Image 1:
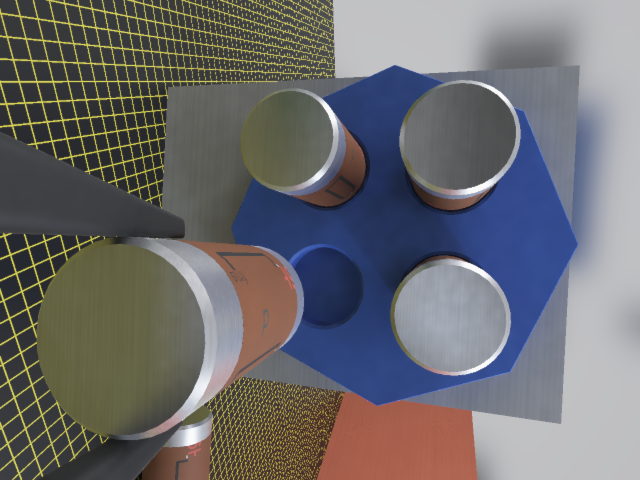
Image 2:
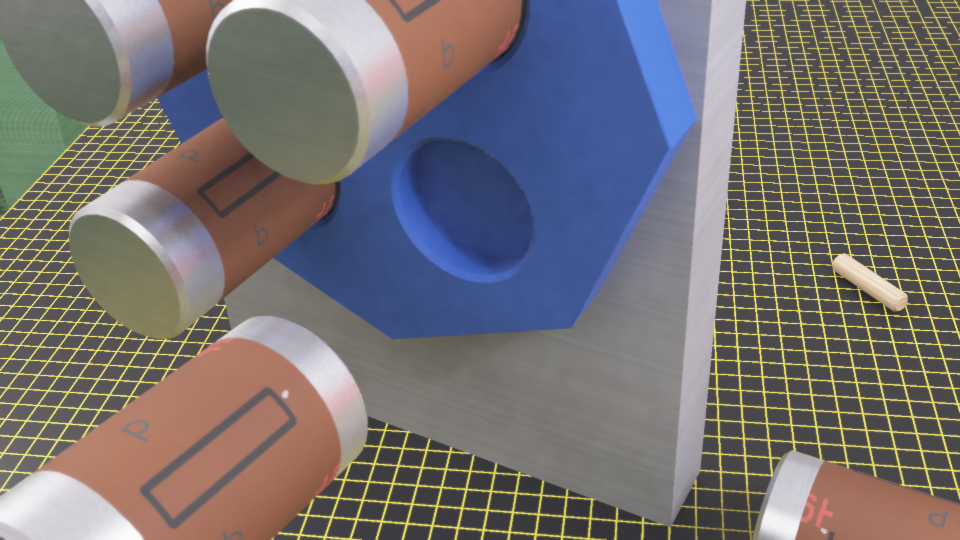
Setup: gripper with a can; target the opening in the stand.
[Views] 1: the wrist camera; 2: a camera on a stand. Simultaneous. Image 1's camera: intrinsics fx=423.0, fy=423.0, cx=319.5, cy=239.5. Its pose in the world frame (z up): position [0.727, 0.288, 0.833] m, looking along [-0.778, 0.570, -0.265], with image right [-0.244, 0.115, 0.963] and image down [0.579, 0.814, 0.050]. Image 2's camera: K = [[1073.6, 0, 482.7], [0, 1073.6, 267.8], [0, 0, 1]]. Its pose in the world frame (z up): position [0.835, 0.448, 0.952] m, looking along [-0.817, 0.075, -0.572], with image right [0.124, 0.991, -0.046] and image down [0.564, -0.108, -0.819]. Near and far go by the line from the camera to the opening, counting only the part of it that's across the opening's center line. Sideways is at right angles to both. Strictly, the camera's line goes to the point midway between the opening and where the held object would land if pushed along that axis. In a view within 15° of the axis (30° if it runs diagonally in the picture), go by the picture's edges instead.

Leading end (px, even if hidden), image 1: [252, 300]
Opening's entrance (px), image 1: [321, 286]
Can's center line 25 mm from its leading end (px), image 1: [229, 306]
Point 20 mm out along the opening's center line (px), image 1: [312, 289]
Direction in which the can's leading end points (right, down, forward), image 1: [0.19, 0.04, 0.98]
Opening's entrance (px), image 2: [461, 212]
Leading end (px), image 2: [300, 389]
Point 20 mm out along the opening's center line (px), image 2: [429, 242]
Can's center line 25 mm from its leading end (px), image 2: [240, 439]
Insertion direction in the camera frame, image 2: [0.49, -0.52, 0.70]
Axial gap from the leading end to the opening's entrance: 88.6 mm
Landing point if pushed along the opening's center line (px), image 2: [459, 232]
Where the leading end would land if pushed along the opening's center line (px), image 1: [308, 283]
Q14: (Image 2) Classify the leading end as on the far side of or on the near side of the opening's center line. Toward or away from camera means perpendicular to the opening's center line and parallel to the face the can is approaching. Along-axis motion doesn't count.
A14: Far side
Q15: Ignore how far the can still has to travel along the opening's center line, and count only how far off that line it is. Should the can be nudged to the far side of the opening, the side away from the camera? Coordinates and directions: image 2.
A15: No
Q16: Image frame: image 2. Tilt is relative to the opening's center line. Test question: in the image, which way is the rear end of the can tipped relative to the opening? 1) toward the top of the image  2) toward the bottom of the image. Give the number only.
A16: 1
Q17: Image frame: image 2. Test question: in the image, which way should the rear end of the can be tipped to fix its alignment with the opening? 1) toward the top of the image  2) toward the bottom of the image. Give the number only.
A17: 2
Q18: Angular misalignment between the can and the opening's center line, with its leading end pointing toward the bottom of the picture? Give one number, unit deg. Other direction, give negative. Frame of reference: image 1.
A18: 0
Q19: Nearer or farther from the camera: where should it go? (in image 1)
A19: nearer
